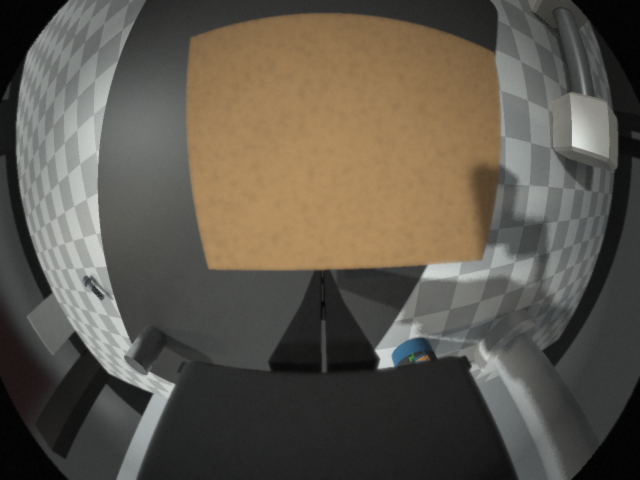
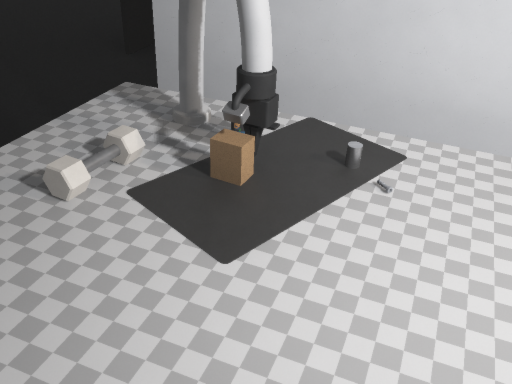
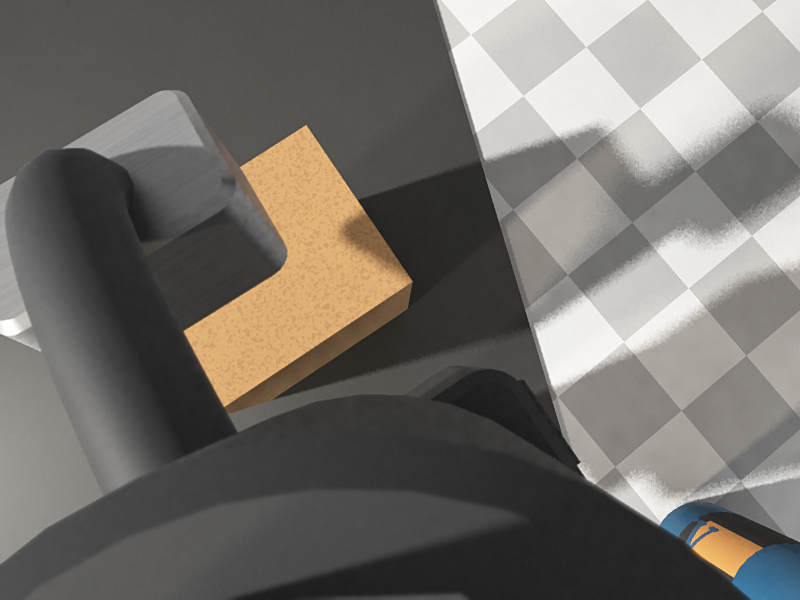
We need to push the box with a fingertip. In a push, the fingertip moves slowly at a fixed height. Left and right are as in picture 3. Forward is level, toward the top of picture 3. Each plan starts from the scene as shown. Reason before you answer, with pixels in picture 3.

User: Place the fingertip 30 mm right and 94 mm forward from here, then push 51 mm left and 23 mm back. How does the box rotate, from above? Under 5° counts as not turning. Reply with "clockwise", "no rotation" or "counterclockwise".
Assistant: Center of mass: [285, 289]
Path: [466, 224] to [335, 281]
Looking along the push, its line passes 1 mm right of the center of mass.
That leaves almost no lever to turn it.
Answer: no rotation

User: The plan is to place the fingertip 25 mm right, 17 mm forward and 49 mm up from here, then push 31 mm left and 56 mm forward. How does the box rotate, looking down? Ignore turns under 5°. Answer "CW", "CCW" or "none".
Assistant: Center of mass: [285, 289]
Path: [473, 443] to [367, 254]
Looking along the push, its line passes 29 mm right of the center of mass.
Pushing on the right turns it counterclockwise.
Answer: CCW

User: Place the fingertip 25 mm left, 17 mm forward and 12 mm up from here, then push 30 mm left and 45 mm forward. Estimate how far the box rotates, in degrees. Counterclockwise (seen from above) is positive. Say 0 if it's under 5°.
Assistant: Center of mass: [285, 289]
Path: [321, 429] to [240, 303]
Looking along the push, its line passes 18 mm left of the center of mass.
Pushing on the left turns it clockwise.
Answer: -36

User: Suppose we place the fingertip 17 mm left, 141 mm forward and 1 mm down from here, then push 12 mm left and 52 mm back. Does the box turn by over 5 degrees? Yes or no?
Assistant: Center of mass: [285, 289]
Path: [348, 111] to [316, 238]
The line of the push goes through the center of mass.
The fingertip meets that side 47° from head-on, so it slides along it, and the force ends up left of the center of mass.
That turns it clockwise.
Answer: Yes
